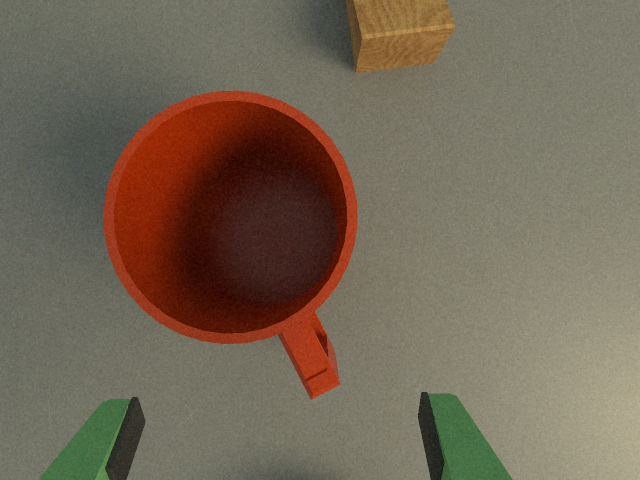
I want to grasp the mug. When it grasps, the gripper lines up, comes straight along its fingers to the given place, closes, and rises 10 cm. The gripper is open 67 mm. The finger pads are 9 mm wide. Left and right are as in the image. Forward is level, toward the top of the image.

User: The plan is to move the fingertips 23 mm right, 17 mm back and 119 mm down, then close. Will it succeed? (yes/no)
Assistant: no

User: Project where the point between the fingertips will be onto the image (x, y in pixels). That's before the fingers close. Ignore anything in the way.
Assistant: (348, 367)

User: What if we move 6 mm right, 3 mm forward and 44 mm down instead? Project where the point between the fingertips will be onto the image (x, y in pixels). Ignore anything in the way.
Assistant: (310, 357)

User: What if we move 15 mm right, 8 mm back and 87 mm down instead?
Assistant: (331, 363)

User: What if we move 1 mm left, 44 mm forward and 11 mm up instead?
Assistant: (273, 219)

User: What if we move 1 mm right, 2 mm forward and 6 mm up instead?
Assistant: (284, 406)
